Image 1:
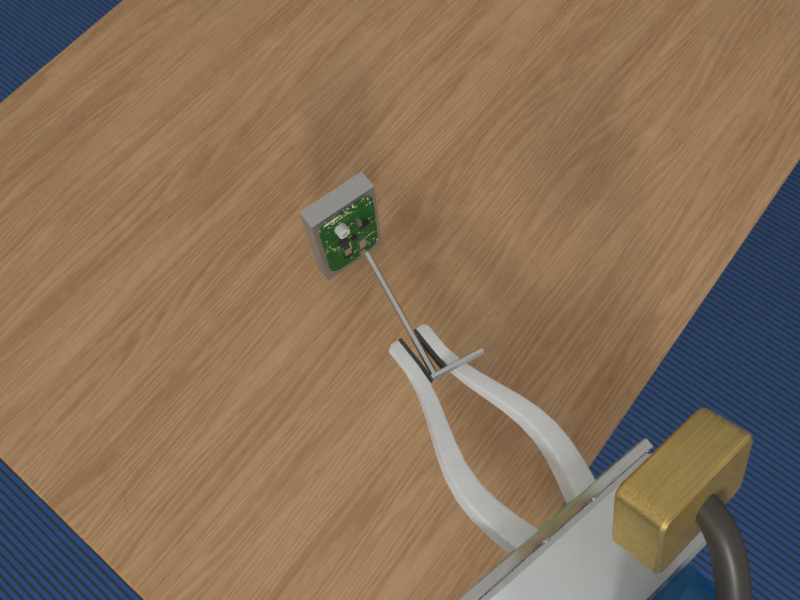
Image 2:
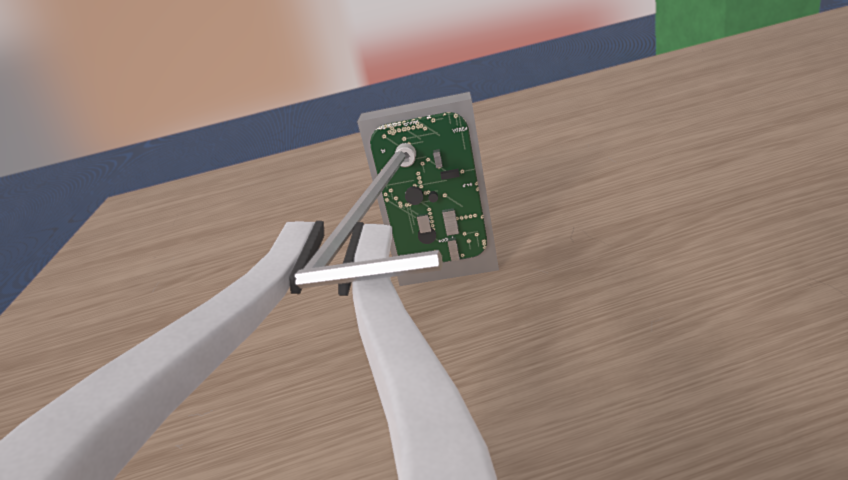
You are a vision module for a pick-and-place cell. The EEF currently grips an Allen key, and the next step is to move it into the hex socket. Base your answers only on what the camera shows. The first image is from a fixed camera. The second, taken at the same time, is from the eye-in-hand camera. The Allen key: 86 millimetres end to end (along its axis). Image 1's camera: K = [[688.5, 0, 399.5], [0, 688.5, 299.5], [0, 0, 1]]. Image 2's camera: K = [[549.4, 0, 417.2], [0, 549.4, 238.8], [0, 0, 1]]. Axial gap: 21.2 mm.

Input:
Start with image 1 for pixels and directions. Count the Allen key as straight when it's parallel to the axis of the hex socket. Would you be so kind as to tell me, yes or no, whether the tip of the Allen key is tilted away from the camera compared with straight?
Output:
Yes

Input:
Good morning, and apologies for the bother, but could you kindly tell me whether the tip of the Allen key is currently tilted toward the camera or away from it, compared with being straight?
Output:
Away

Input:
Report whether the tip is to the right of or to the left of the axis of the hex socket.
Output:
right

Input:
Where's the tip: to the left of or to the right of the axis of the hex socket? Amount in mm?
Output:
2.7 mm right

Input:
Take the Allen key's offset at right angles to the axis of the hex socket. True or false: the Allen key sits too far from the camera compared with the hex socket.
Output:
False

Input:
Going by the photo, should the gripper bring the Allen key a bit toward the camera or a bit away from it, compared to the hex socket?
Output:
A bit away from the camera, 6.9 mm.

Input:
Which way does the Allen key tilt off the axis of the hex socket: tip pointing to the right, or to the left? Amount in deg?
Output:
9° right

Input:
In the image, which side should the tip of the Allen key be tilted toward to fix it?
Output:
Left

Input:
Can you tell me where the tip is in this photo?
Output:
[366, 253]

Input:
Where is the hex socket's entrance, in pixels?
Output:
[345, 234]

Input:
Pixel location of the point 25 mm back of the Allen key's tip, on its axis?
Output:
[385, 287]

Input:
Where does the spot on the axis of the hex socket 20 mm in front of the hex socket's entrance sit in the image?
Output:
[364, 258]

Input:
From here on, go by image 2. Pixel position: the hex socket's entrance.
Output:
[404, 157]

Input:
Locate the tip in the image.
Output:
[400, 156]

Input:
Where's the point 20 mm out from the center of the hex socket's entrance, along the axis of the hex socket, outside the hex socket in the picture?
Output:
[401, 174]

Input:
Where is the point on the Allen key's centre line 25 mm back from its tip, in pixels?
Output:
[381, 181]

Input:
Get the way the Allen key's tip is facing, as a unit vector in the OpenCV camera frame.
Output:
[0.21, -0.44, 0.87]

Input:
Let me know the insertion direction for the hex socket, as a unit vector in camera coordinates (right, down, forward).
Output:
[0.03, -0.45, 0.89]

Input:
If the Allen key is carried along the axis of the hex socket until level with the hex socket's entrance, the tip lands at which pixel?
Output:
[403, 138]

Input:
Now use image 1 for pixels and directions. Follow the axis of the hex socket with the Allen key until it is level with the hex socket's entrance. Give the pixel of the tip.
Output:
[345, 227]

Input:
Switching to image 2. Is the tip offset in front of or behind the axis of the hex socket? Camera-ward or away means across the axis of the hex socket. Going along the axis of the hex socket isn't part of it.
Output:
in front

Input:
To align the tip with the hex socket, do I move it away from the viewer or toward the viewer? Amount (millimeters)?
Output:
7.2 mm away
